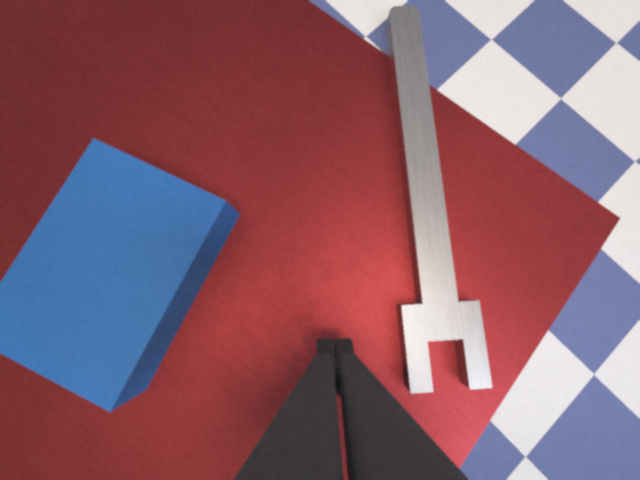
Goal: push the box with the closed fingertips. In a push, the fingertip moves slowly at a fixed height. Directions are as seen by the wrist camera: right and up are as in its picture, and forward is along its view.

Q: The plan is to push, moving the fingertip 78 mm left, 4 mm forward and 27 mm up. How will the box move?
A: It slides along with almost no turn.

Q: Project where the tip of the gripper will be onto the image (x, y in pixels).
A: (147, 280)

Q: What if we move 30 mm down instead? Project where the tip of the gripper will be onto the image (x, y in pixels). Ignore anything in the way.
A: (334, 423)
